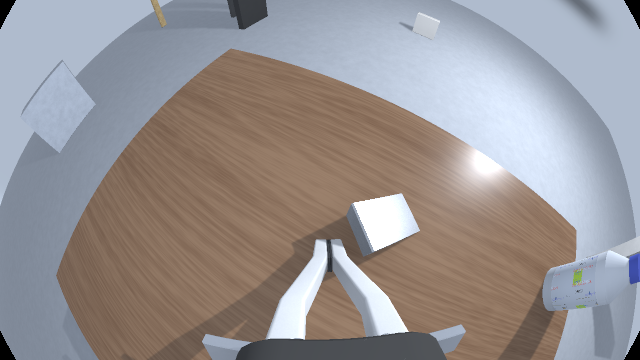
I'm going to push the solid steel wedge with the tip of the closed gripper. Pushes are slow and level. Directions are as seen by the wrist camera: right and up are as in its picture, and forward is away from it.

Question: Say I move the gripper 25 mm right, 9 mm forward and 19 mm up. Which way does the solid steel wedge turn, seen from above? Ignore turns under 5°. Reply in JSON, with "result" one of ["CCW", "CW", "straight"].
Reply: {"result": "CW"}

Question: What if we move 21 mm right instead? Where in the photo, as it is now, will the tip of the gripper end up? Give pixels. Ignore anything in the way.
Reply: (352, 245)

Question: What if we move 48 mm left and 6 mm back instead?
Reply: (270, 247)

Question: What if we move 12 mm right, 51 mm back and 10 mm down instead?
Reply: (350, 283)
